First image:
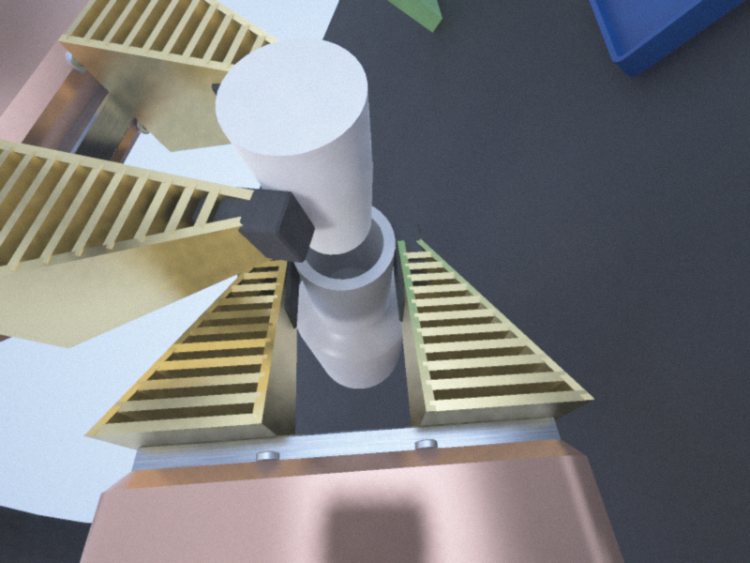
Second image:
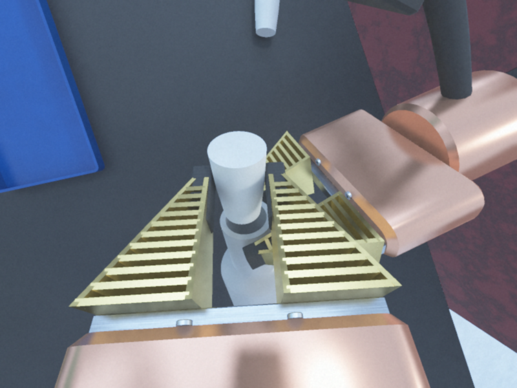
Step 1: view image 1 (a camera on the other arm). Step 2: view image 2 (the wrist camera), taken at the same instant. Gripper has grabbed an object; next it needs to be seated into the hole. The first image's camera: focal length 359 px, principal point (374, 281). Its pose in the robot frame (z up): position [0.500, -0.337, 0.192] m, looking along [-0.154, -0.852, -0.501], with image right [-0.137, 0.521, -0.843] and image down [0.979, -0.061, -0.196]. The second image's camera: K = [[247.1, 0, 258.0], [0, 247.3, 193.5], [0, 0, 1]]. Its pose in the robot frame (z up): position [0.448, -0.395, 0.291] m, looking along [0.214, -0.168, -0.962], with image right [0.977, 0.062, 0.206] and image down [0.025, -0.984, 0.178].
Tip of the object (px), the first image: (335, 221)
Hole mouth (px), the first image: (343, 242)
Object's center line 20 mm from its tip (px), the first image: (320, 177)
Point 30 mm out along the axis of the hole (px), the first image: (332, 176)
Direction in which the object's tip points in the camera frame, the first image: [0.07, 0.34, 0.94]
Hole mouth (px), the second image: (246, 217)
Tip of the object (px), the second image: (242, 209)
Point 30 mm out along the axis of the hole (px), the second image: (239, 180)
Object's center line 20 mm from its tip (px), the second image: (240, 185)
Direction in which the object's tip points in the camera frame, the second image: [0.01, 0.67, 0.74]
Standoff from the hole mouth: 9.5 mm
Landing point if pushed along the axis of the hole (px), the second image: (244, 219)
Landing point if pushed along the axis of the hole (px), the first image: (338, 238)
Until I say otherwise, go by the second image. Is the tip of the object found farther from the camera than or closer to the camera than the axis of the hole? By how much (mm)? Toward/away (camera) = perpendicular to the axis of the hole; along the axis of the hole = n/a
1.6 mm closer
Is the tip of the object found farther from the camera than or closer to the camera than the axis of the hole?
Closer
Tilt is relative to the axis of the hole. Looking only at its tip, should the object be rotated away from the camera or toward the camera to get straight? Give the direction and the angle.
Toward the camera, 4°
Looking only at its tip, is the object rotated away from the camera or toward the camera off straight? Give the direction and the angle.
Away from the camera, 4°
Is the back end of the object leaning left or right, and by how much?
Right, 4°
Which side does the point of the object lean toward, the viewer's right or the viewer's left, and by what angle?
The viewer's left, 4°
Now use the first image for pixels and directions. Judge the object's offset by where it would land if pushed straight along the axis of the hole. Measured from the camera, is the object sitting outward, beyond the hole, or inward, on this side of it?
Outward
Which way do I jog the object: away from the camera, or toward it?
toward
